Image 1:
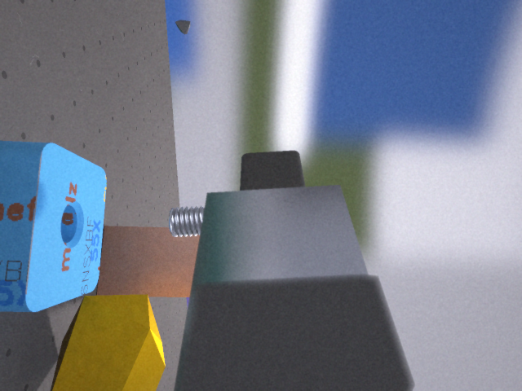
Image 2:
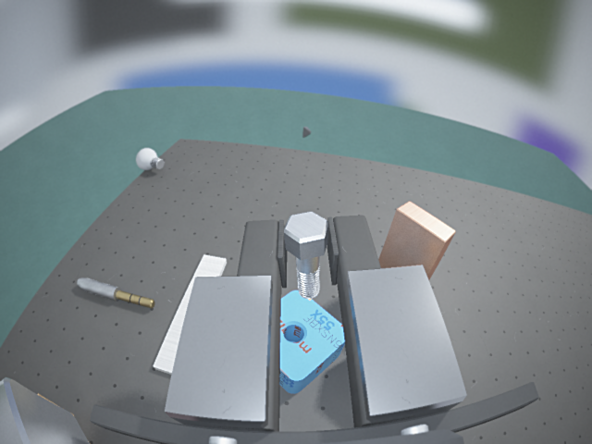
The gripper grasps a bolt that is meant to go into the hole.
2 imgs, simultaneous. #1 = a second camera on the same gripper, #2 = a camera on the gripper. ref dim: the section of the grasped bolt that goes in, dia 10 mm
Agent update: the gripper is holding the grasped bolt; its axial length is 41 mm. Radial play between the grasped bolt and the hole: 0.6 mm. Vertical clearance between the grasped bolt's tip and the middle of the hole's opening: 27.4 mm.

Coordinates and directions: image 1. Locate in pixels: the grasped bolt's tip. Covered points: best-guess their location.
[172, 222]

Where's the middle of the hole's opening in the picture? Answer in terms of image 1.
[73, 224]

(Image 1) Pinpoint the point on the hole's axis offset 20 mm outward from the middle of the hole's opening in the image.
[142, 226]

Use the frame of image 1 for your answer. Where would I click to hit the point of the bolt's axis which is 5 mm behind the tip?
[188, 221]

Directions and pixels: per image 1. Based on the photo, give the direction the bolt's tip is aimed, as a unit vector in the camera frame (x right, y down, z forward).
[-1.00, 0.06, 0.03]

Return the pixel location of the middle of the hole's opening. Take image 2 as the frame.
[293, 332]

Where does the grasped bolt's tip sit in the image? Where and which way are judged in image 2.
[308, 290]

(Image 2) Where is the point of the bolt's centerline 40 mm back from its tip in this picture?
[306, 225]

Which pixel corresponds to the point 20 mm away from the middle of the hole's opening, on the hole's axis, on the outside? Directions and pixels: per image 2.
[296, 311]

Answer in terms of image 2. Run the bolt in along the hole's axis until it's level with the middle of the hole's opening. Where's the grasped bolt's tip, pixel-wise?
[303, 320]

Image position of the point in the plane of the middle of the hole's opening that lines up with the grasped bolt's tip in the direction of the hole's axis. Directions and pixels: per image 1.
[86, 219]

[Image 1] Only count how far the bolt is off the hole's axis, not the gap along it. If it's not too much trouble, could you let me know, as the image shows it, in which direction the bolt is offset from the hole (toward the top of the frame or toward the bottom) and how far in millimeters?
Toward the top of the frame, 1.4 mm

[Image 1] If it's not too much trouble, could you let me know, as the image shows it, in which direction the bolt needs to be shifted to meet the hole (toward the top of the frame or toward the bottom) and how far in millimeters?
Toward the bottom of the frame, 1.4 mm

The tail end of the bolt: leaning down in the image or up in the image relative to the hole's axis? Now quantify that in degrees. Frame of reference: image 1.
Up, 5 degrees

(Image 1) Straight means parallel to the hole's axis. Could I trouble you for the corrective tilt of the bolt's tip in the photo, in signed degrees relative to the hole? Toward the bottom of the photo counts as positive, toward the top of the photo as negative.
-5°

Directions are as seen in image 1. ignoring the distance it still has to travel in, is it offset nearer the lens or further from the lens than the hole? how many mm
further from the lens, 8.7 mm

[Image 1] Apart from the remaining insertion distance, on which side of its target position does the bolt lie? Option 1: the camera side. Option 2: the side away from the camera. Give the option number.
2

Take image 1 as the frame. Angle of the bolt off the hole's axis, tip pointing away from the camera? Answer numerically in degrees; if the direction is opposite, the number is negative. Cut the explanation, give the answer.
6

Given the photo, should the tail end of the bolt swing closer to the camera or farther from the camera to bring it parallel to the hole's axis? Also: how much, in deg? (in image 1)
Farther, 6 degrees
